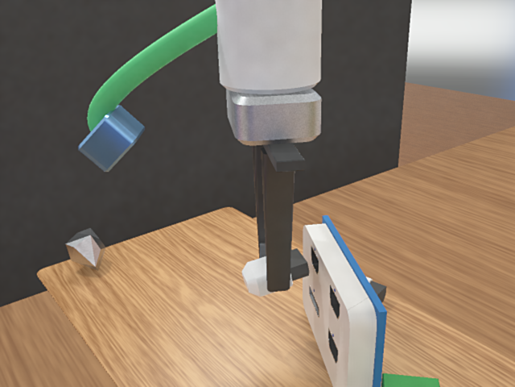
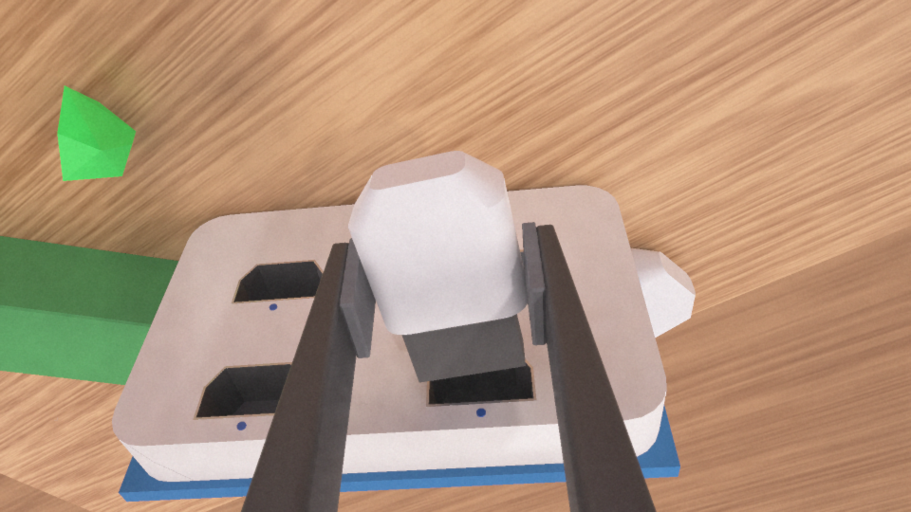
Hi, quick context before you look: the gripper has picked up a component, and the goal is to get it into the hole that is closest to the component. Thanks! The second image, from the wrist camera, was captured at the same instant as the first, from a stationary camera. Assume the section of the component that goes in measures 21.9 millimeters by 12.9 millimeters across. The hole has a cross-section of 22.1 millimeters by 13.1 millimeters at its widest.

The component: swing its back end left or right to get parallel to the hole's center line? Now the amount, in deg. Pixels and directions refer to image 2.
Right, 6.4°

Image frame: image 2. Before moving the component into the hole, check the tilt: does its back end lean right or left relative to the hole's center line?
Left

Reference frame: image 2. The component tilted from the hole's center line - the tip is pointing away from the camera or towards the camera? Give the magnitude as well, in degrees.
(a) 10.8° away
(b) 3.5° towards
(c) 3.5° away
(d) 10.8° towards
d

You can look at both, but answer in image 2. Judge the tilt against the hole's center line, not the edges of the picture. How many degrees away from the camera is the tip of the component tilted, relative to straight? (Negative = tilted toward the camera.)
-10.8°

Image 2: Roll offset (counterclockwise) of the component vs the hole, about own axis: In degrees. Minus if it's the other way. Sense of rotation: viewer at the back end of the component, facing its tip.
+0.7

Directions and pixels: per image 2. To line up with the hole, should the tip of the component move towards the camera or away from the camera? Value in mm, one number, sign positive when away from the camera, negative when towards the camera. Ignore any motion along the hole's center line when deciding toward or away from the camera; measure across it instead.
0

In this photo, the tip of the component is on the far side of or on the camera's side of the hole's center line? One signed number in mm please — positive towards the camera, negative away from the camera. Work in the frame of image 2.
0
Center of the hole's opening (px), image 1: [314, 261]
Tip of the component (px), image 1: [303, 262]
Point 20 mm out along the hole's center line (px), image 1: [287, 263]
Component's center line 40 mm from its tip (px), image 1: [250, 280]
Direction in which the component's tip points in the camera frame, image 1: [0.95, -0.29, 0.16]
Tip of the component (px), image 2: [472, 353]
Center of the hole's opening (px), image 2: [480, 376]
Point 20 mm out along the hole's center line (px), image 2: [471, 315]
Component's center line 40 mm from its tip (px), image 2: [422, 187]
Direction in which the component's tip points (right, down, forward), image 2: [0.24, 0.81, 0.53]
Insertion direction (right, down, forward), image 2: [0.12, 0.72, 0.69]
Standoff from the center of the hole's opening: 8 mm
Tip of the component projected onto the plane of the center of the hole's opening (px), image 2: [475, 376]
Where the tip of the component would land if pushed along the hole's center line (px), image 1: [315, 261]
